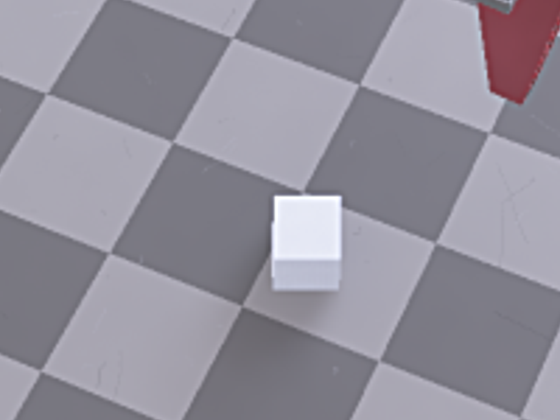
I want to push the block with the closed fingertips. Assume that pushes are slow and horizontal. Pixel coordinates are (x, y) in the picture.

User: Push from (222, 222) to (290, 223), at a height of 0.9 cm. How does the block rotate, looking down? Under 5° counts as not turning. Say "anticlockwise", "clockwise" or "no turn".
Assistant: clockwise
